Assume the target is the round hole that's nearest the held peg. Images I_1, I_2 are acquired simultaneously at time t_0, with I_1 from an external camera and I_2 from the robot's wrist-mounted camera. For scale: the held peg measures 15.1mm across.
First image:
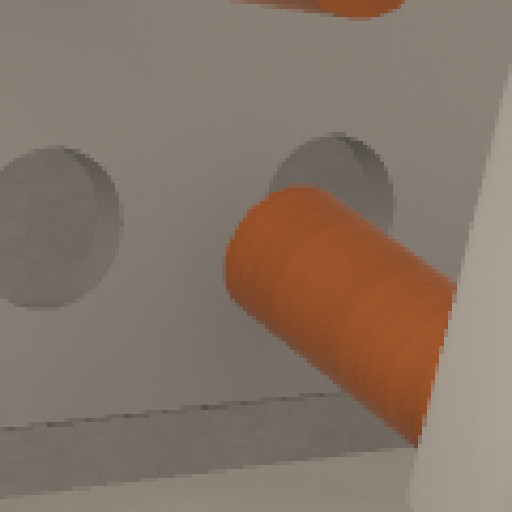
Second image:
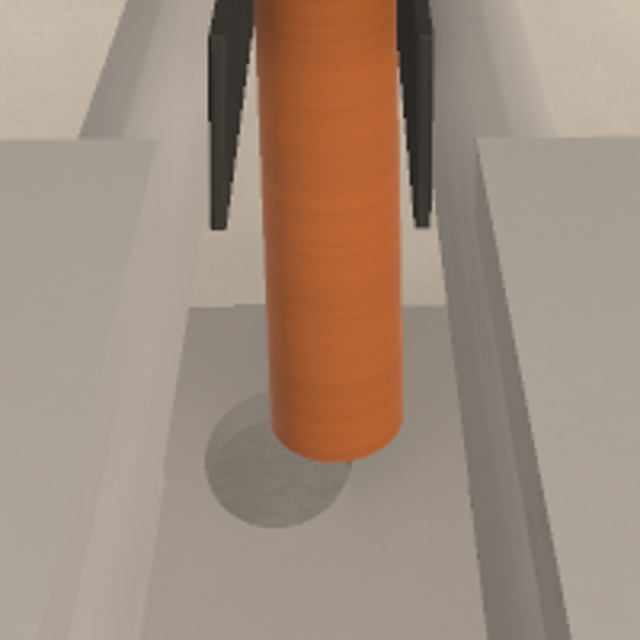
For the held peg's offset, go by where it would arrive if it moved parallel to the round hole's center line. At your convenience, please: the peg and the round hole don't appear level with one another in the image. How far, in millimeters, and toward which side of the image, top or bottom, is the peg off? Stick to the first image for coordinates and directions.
Toward the bottom, 5 mm

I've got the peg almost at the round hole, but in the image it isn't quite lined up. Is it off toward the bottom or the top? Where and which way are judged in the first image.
bottom

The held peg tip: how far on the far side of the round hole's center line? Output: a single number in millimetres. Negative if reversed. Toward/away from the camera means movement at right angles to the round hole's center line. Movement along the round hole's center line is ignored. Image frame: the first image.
-5

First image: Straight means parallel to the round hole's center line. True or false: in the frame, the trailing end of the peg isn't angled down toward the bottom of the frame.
False

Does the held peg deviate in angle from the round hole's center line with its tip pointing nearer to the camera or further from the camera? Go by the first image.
Nearer

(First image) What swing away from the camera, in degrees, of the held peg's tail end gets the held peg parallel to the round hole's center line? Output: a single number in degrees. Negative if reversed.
-5.8
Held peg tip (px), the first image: [287, 251]
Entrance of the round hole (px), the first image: [329, 210]
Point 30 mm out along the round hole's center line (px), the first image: [494, 250]
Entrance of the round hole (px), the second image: [278, 456]
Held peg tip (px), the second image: [337, 413]
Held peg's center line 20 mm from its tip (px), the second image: [332, 256]
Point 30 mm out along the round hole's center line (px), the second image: [274, 272]
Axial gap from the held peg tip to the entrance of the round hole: 2 mm
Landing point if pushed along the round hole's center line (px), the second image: [337, 425]
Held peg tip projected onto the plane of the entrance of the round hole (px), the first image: [276, 249]

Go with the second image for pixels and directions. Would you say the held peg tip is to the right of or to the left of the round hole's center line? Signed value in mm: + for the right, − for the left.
7

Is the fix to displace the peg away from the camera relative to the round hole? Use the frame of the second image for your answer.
No

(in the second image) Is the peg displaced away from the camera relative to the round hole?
Yes
